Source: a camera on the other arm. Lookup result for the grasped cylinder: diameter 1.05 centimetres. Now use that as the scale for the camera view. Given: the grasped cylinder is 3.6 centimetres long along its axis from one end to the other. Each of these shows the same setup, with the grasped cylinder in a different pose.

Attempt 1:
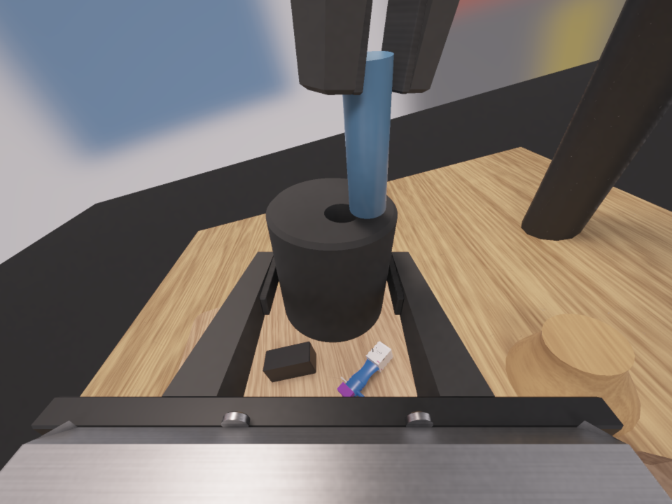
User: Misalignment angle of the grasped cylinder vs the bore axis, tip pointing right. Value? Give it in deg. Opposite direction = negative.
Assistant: 4
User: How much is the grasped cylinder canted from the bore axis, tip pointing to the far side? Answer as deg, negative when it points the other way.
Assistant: 4
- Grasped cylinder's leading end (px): (367, 207)

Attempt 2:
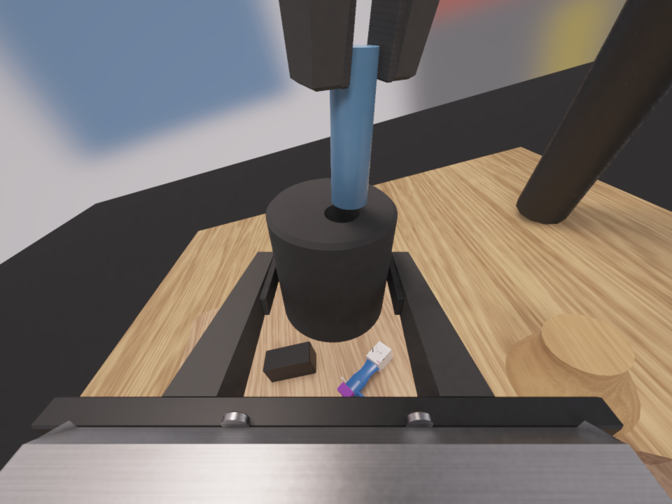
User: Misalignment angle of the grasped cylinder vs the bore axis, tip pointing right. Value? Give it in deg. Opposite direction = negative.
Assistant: 0
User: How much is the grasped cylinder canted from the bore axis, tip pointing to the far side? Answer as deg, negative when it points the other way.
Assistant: 0
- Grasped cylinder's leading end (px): (349, 200)

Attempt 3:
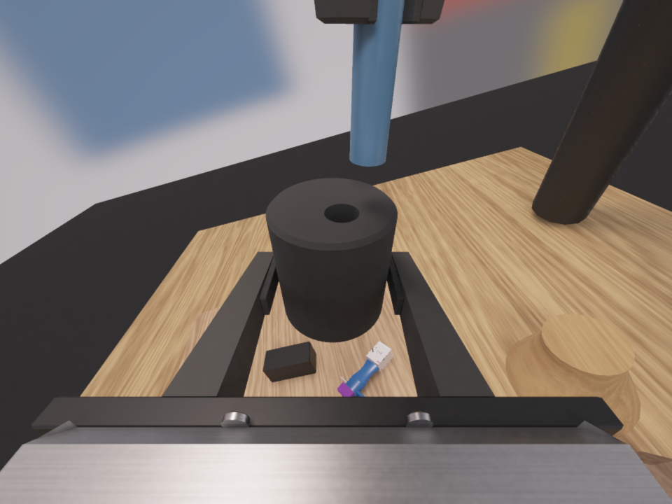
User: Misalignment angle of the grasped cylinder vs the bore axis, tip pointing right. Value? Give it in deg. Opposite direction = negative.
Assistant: 0
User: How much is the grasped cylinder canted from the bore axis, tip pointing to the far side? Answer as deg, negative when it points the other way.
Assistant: 0
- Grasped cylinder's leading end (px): (367, 159)

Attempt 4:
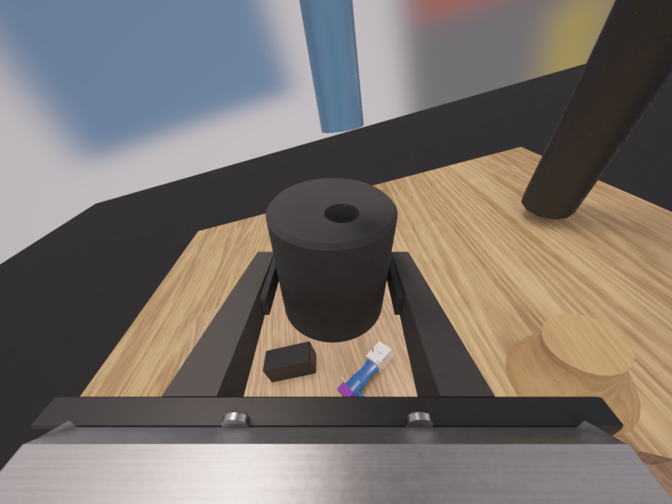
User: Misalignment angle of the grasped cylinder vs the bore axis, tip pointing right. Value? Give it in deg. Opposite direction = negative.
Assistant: 9
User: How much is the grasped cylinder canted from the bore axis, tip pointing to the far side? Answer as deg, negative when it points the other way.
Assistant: -8
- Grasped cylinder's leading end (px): (342, 128)
